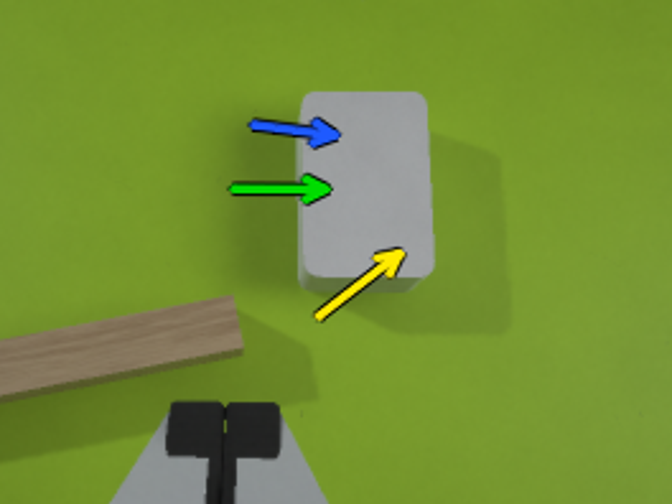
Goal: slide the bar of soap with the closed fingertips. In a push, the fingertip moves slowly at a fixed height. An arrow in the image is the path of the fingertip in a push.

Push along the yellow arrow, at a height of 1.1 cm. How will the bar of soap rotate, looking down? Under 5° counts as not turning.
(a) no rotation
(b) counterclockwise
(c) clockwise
b
